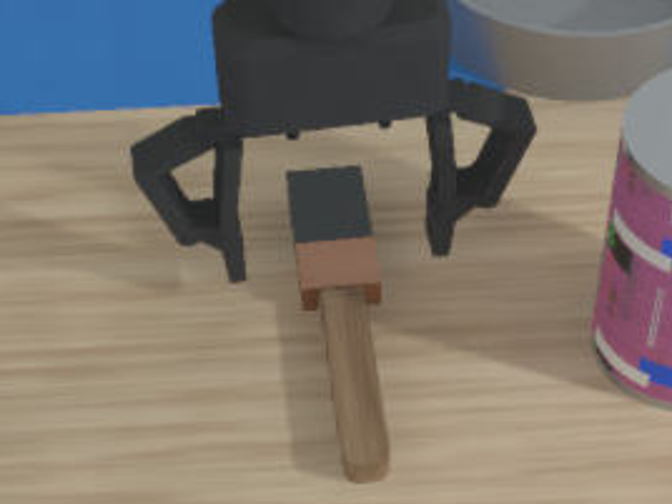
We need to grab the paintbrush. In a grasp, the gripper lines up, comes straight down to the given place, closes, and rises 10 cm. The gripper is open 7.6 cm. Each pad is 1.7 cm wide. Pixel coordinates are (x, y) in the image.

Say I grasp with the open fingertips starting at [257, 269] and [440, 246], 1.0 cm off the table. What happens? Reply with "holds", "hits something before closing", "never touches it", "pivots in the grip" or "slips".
holds
